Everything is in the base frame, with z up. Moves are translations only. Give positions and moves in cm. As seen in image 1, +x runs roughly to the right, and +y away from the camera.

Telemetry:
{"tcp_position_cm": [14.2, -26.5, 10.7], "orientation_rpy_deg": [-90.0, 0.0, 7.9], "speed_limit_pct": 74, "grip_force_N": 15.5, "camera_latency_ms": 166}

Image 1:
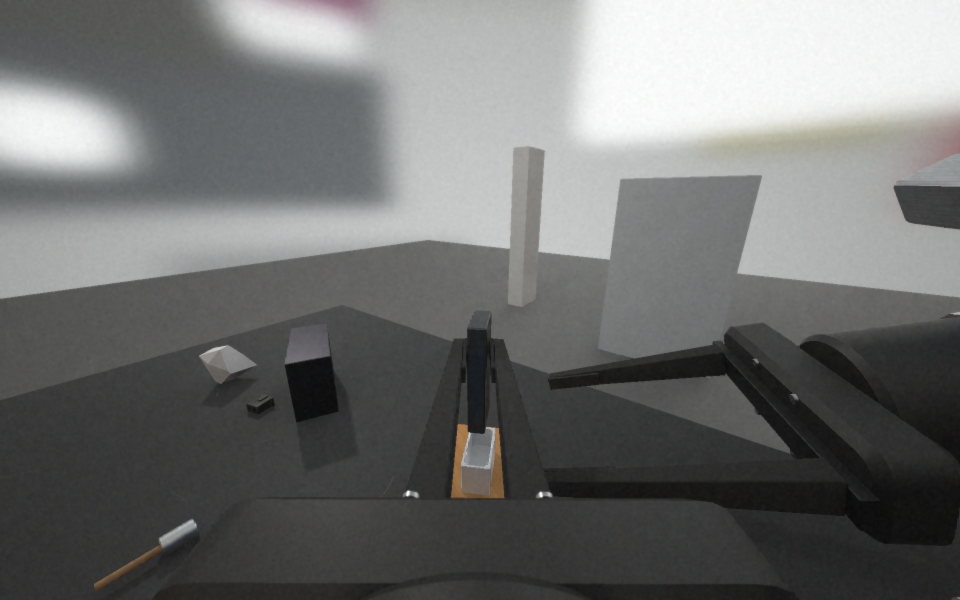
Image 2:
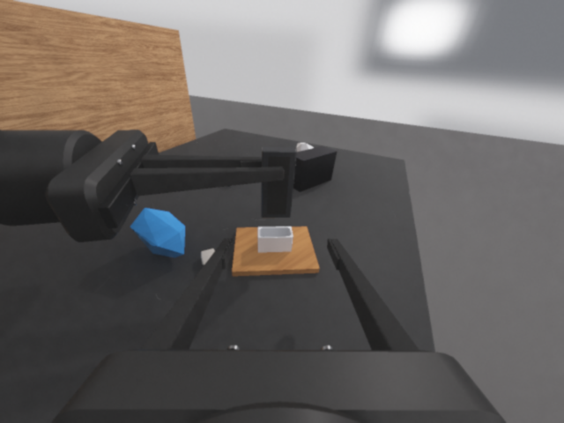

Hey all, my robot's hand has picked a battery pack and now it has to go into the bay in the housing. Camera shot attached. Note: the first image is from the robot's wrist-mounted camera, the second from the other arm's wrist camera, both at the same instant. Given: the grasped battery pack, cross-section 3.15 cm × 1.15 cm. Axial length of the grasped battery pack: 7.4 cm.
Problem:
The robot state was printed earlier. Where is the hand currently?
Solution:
[14.2, -26.5, 10.7]
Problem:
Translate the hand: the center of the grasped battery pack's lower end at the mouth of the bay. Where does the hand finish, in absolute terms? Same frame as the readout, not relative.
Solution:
[14.2, -26.5, 8.4]
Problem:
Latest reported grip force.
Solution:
15.5 N
